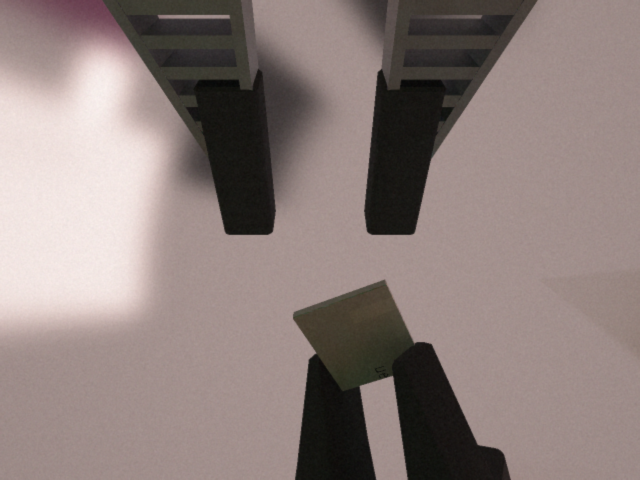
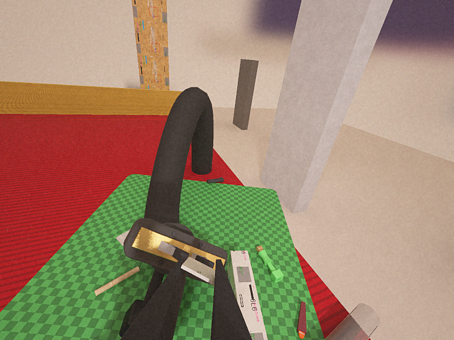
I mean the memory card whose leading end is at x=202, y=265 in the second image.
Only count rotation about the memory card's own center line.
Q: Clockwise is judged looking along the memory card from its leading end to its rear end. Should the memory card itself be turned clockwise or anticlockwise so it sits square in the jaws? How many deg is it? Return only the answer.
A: 27° clockwise
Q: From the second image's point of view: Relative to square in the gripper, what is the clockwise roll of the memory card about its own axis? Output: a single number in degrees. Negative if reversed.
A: 27
